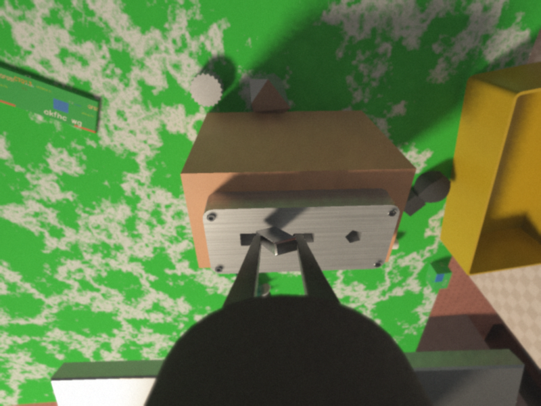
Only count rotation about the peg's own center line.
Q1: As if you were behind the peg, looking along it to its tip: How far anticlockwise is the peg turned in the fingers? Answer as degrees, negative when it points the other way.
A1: +5
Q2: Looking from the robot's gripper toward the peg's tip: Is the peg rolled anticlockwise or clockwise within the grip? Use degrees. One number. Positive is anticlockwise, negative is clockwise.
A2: +5
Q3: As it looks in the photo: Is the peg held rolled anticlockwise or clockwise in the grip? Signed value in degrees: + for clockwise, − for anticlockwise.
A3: -5
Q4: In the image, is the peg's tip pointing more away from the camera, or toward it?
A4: Away
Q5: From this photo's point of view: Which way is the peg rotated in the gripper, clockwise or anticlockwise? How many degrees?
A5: 5° anticlockwise
